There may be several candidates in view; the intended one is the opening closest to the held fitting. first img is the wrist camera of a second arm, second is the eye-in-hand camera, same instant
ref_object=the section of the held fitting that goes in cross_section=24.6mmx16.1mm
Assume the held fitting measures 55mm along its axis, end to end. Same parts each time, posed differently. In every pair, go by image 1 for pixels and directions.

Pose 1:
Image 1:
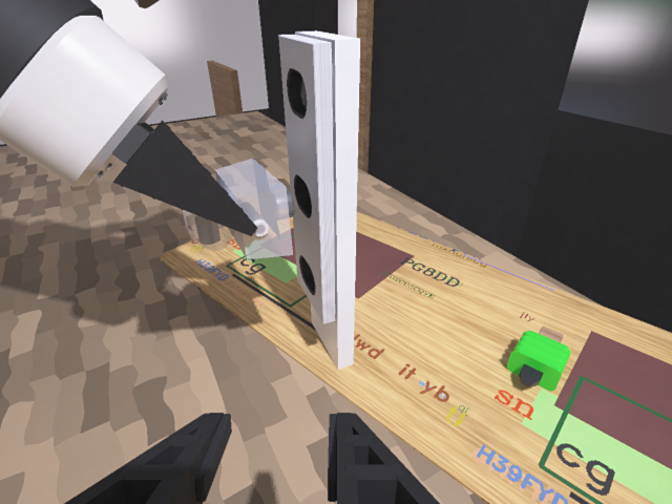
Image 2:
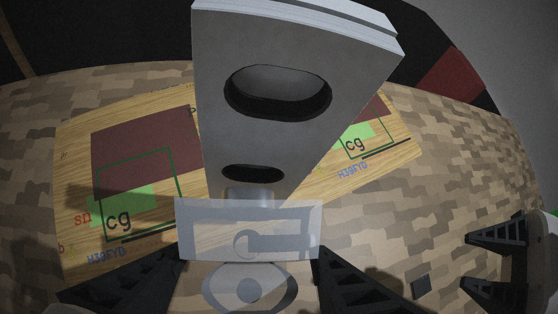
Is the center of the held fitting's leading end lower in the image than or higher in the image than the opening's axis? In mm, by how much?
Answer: 1 mm lower
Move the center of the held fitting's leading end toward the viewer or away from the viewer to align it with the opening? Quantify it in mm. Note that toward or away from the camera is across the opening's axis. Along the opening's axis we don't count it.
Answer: 2 mm toward
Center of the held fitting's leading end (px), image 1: (287, 200)
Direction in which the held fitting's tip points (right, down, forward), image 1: [0.90, -0.24, 0.37]
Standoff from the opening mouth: 8 mm

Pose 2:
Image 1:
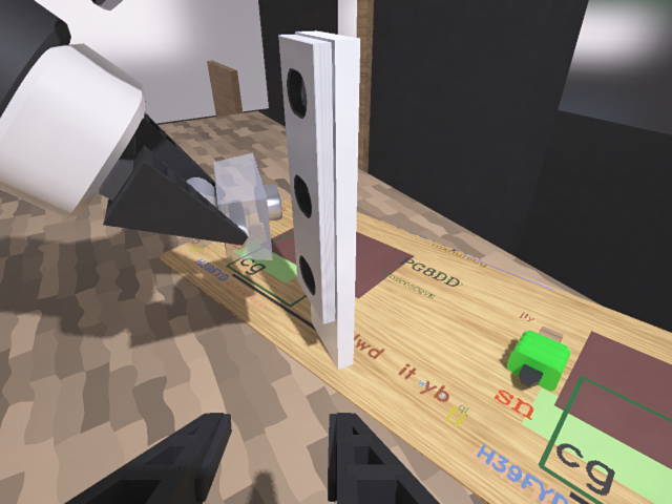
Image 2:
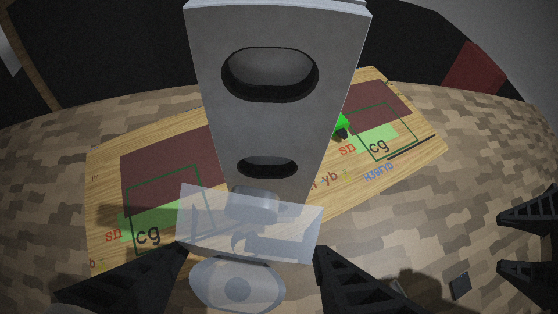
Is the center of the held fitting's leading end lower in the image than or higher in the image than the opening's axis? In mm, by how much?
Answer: 1 mm lower
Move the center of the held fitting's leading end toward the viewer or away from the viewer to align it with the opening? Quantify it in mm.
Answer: 7 mm toward
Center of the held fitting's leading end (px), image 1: (278, 201)
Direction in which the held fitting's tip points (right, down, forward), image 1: [0.96, -0.15, 0.24]
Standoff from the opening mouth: 12 mm

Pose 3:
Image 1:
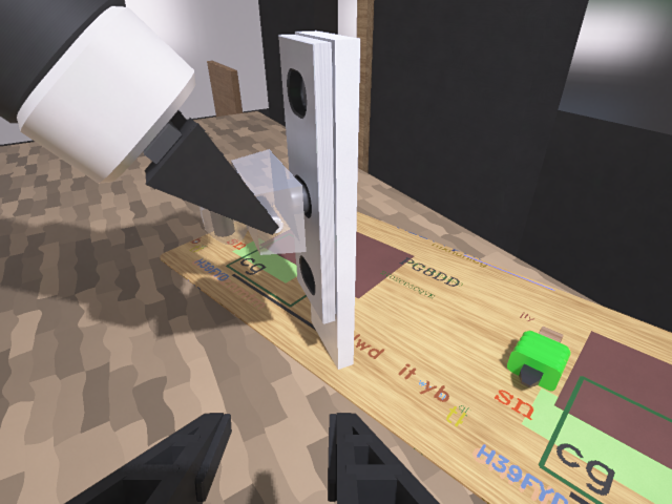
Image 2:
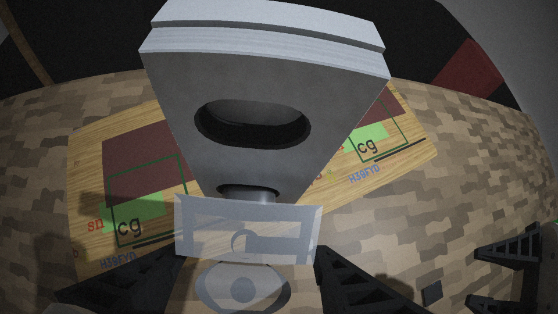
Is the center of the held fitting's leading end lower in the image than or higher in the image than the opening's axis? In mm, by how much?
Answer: 1 mm higher
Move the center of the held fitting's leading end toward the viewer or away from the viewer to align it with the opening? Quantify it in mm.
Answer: 1 mm away
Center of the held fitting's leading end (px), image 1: (302, 194)
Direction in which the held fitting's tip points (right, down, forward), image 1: [0.92, -0.22, 0.33]
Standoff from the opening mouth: 0 mm

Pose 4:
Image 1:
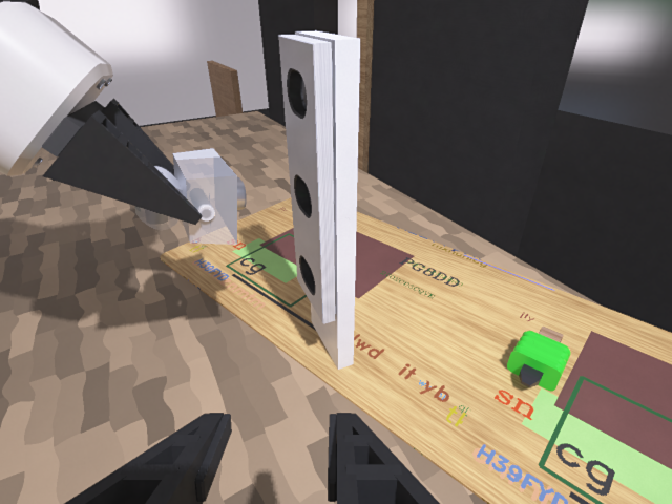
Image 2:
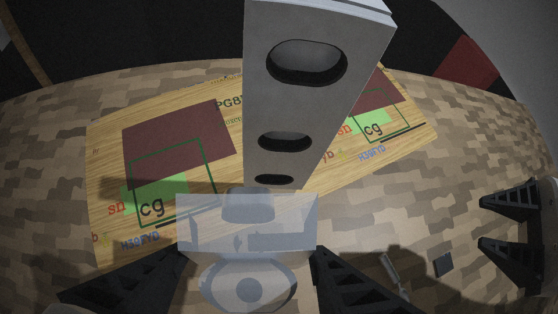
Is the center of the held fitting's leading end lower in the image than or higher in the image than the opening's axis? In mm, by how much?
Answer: 8 mm higher
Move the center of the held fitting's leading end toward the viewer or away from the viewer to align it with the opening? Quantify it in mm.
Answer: 16 mm toward
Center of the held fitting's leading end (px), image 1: (240, 192)
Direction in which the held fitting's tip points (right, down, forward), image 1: [0.89, -0.11, 0.44]
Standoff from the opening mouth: 31 mm

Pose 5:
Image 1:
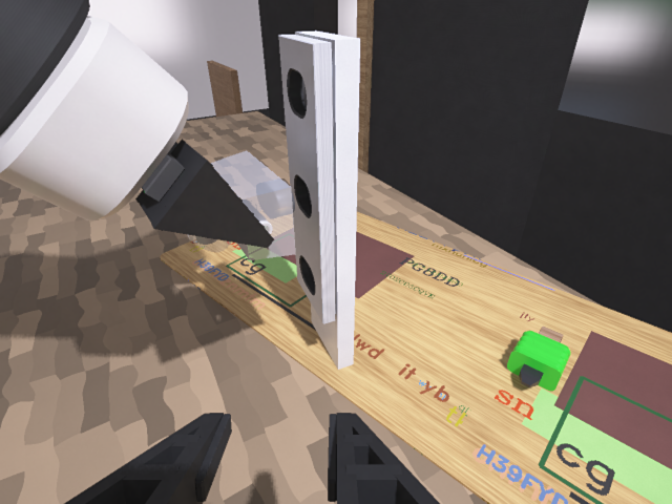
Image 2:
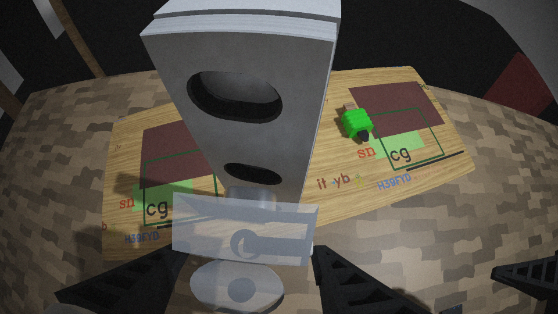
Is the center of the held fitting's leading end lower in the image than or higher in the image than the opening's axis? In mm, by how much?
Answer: 2 mm higher
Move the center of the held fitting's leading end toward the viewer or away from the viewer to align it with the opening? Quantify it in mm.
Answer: 3 mm away
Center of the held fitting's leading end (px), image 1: (285, 196)
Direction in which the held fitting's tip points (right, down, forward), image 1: [0.86, -0.28, 0.43]
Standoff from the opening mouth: 10 mm

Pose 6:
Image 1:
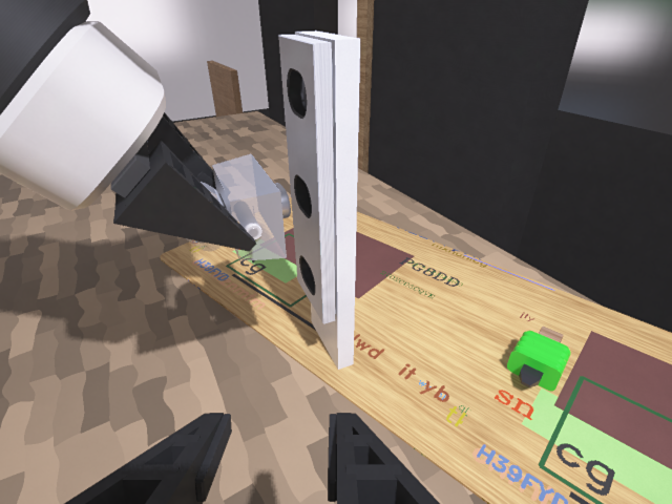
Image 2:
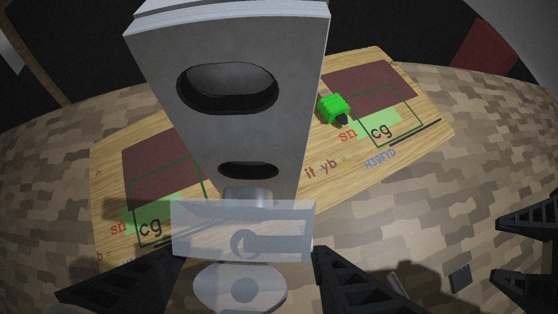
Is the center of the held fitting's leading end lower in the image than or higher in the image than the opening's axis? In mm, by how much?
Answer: 0 mm
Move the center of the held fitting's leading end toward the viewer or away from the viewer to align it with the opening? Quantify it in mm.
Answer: 0 mm
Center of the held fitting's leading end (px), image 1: (284, 199)
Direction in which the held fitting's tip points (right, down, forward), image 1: [0.92, -0.22, 0.33]
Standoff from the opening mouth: 11 mm
